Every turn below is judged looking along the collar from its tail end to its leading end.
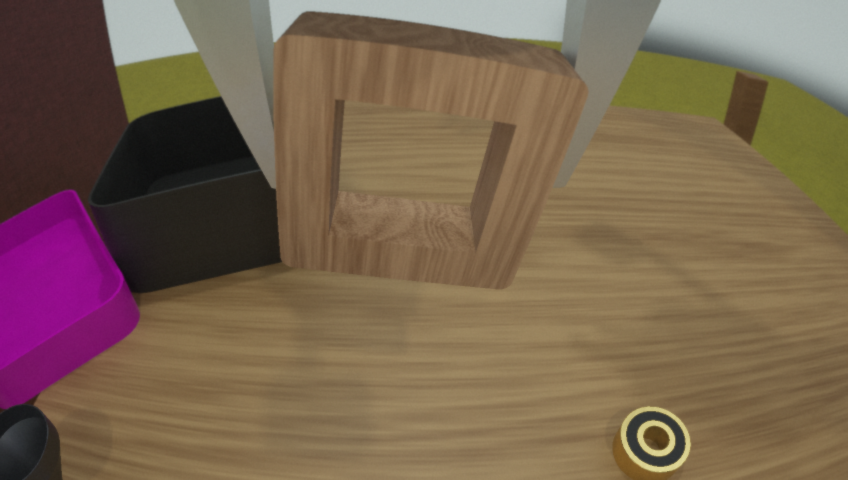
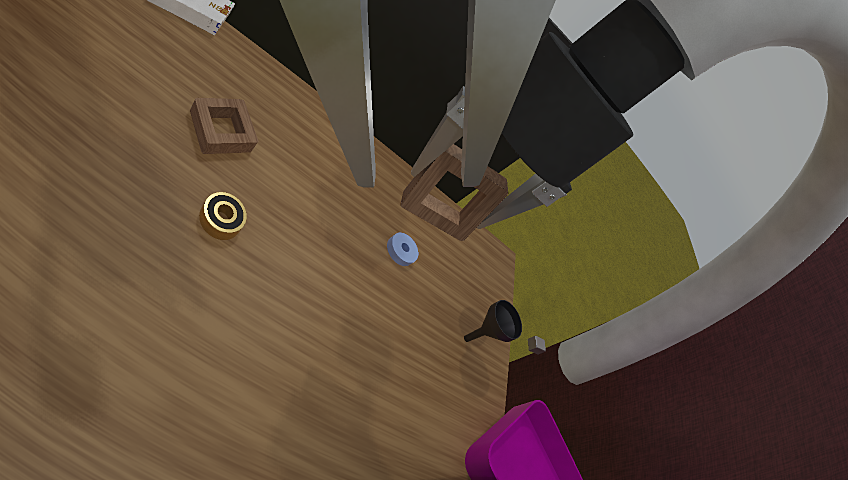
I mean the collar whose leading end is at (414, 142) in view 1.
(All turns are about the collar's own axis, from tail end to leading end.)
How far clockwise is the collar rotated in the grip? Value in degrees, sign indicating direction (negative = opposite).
+9
